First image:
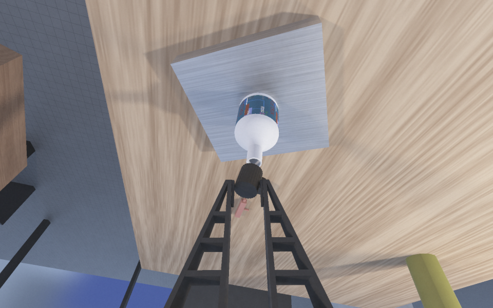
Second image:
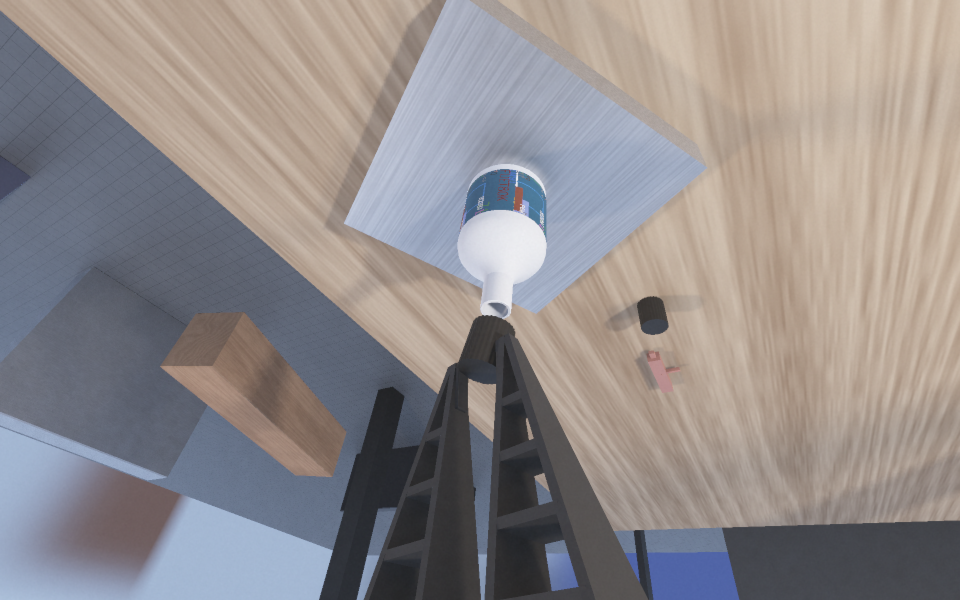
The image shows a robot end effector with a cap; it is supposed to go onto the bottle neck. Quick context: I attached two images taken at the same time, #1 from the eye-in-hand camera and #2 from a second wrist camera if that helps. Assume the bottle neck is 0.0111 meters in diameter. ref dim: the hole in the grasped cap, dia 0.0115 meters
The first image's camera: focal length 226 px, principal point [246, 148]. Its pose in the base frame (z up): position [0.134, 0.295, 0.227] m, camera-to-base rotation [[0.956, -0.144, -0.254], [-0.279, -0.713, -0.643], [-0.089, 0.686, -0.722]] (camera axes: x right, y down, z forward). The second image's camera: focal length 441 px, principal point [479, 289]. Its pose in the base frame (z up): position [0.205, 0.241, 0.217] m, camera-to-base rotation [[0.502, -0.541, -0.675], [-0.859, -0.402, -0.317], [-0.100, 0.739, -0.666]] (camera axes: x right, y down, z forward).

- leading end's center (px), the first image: [251, 171]
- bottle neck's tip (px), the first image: [254, 163]
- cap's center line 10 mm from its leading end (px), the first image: [248, 181]
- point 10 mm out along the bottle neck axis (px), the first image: [253, 173]
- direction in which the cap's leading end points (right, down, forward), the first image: [0.25, -0.60, 0.76]
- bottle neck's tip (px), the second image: [495, 310]
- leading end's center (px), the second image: [493, 328]
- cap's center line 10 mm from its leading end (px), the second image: [486, 352]
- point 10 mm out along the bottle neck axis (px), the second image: [493, 333]
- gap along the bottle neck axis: 7.0 mm
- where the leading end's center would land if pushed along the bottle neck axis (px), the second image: [495, 313]
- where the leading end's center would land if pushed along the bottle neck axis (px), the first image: [252, 164]
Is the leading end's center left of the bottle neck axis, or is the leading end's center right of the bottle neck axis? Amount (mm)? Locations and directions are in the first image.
1.0 mm left
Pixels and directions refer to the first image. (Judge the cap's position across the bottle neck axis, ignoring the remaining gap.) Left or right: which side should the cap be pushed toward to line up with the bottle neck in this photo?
right
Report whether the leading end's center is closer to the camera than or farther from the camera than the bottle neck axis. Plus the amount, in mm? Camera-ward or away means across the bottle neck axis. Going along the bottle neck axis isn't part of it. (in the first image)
1.1 mm farther
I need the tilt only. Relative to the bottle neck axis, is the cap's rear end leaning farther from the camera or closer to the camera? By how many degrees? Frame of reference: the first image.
5° closer
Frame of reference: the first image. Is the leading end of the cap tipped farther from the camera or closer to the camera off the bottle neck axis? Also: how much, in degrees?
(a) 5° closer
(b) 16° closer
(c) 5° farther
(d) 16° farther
c
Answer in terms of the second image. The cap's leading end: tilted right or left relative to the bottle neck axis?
right
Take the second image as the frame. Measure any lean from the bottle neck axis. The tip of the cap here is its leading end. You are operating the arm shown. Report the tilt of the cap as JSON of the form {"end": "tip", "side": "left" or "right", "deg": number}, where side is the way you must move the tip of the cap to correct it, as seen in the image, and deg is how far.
{"end": "tip", "side": "left", "deg": 10}
